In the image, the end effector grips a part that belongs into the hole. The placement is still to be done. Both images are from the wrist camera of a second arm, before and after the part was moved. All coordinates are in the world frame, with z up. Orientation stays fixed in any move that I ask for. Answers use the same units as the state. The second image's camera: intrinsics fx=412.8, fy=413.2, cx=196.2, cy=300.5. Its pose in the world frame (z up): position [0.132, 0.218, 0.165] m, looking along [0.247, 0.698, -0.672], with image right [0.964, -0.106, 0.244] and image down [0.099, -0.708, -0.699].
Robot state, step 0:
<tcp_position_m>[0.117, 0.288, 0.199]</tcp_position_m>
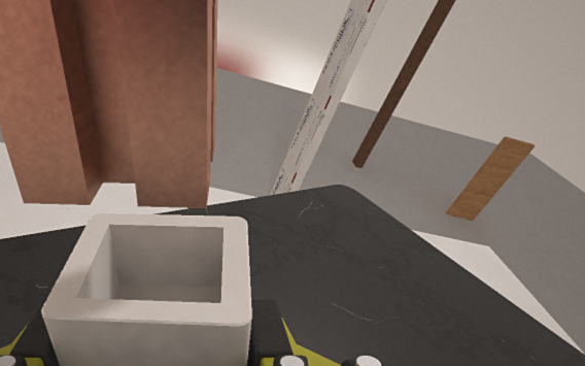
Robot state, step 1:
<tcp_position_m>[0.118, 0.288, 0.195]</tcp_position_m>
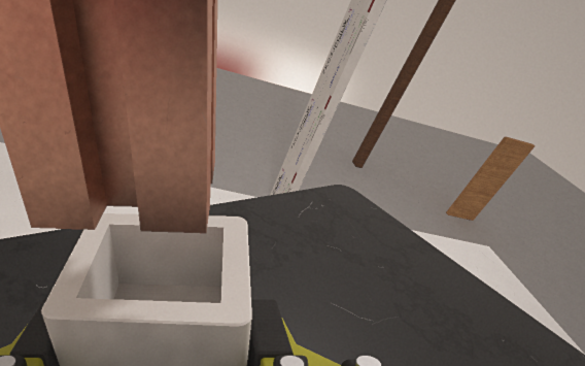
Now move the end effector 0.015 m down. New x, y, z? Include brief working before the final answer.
Now at [0.118, 0.288, 0.195]
Move by [0.000, 0.000, -0.015]
x: 0.118 + 0.000 = 0.118
y: 0.288 + 0.000 = 0.288
z: 0.195 - 0.015 = 0.180
Final answer: [0.118, 0.288, 0.180]
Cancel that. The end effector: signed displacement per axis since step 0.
[0.001, 0.000, -0.004]
